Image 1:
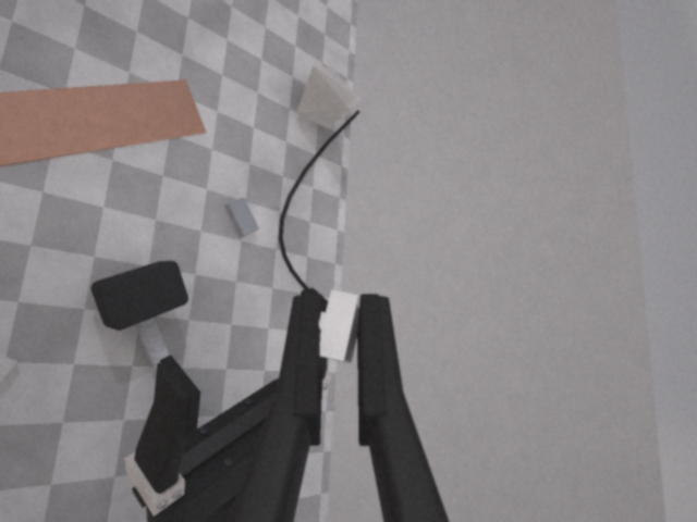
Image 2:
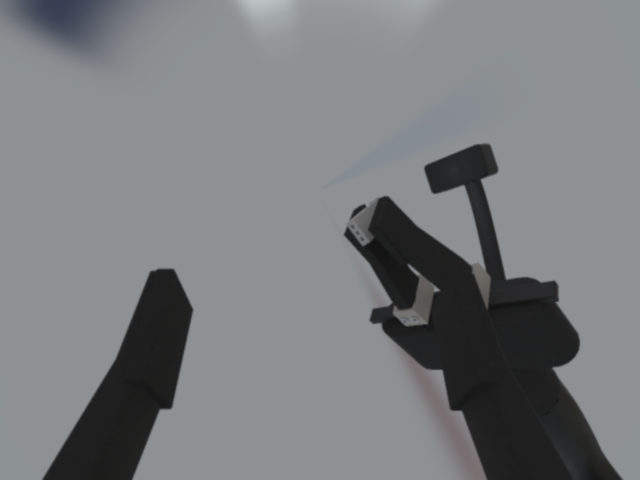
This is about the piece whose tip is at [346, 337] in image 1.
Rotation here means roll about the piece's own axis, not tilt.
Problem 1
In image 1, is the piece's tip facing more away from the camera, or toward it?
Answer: Away

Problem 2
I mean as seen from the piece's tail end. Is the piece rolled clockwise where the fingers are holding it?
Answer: Yes

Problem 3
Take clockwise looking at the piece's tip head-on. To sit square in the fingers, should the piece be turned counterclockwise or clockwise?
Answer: Clockwise

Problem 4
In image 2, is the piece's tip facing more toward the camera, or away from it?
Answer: Toward
